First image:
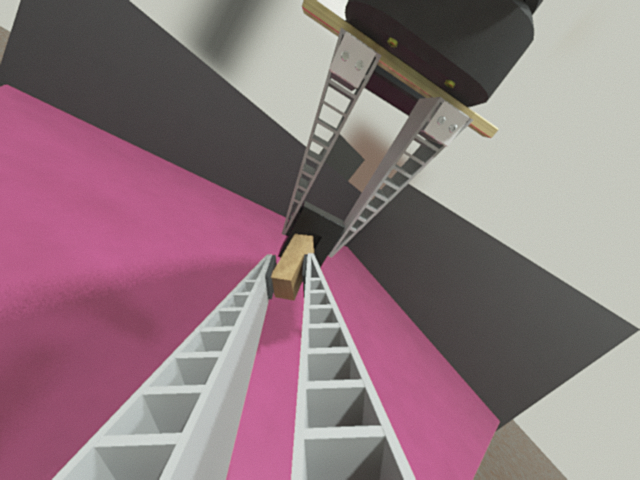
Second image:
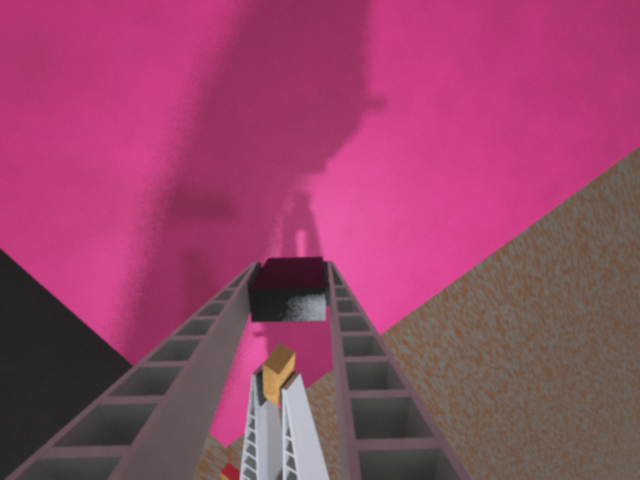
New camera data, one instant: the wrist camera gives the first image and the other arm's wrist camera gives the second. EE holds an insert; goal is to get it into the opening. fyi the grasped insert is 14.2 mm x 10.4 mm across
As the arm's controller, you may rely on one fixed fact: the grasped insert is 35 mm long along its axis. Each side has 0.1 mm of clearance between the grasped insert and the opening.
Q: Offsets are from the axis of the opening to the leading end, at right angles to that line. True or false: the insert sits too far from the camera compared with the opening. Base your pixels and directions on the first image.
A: False

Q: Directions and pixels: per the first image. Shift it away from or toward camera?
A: Away

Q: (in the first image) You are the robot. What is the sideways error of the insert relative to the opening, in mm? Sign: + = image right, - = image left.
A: -4 mm

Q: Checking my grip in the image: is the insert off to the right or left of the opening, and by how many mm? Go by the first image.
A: Left, 4 mm

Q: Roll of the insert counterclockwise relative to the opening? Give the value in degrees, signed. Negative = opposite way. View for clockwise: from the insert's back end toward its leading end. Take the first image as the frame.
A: 29

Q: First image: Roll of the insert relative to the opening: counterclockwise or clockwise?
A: Counterclockwise

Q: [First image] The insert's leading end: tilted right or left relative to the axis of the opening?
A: Right

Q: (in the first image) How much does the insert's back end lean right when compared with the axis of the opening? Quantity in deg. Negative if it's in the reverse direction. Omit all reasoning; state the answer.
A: -15

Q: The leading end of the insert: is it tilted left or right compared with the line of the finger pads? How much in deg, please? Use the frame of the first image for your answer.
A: Right, 16 degrees

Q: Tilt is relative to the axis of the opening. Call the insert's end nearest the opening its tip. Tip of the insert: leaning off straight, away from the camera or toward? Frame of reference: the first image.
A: Toward

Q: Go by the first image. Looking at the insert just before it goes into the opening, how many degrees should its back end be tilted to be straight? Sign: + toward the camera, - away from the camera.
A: +16°
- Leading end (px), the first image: (304, 245)
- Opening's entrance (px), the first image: (310, 242)
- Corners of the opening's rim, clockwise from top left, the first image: (308, 230), (322, 236), (312, 253), (299, 247)
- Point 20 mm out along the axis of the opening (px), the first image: (310, 254)
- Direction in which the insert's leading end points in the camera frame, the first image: [0.25, -0.58, 0.77]
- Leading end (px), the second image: (279, 357)
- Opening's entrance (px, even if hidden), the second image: (293, 299)
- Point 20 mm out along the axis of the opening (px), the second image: (295, 332)
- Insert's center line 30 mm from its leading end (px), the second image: (278, 386)
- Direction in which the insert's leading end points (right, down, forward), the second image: [0.11, -0.82, -0.56]
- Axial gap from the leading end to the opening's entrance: 29 mm
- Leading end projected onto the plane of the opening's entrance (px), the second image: (275, 306)
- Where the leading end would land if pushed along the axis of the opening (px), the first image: (305, 228)

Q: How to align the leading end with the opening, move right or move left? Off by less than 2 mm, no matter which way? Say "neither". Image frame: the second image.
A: Right
